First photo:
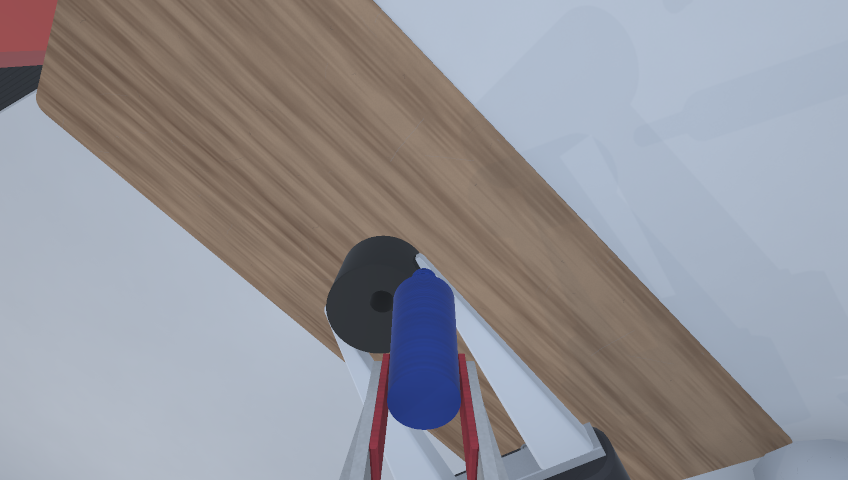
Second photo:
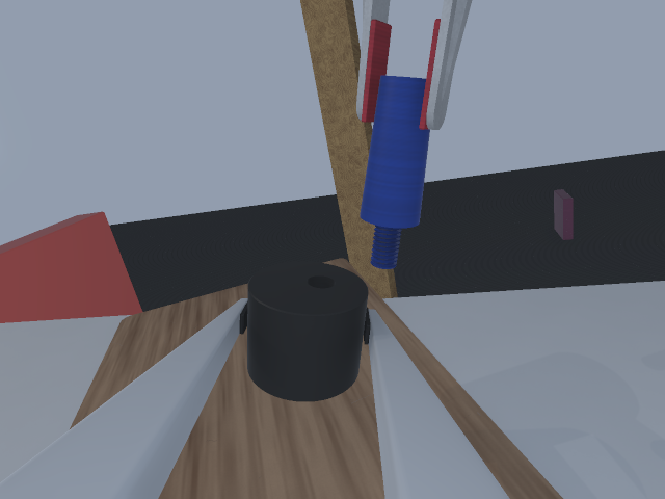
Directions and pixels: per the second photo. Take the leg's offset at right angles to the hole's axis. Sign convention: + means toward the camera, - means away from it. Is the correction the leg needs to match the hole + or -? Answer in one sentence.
The correction is +.
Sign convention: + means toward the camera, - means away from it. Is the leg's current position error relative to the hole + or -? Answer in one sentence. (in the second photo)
The error is -.
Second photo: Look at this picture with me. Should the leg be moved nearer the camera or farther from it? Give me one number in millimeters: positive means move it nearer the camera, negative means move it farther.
+4.8 mm
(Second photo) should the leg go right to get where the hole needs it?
no
